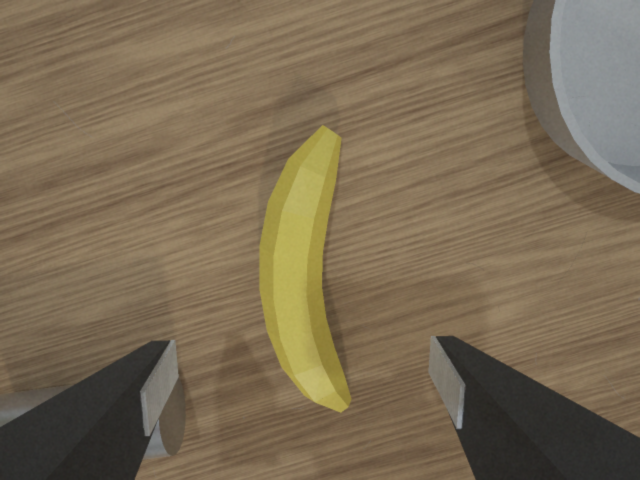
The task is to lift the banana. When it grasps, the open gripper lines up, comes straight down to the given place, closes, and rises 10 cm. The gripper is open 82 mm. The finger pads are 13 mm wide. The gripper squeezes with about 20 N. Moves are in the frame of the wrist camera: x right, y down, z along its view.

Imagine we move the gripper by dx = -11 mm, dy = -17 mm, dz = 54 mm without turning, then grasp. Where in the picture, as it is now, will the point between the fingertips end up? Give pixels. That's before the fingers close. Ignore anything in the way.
[283, 286]

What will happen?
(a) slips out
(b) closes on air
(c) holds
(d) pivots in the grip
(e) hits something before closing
c
